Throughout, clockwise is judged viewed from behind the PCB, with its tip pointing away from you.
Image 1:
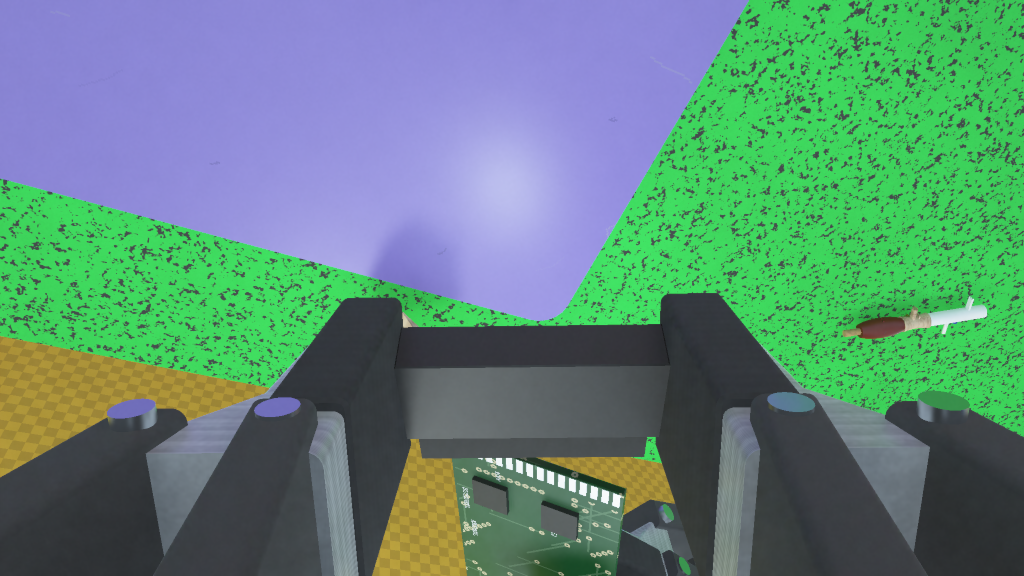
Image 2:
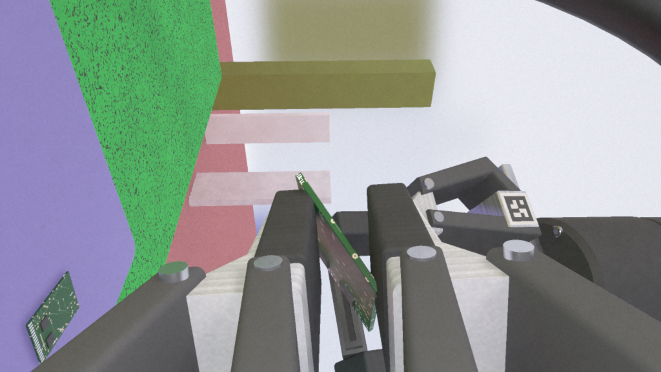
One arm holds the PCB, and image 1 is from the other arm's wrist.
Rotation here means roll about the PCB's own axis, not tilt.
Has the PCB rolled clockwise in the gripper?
no
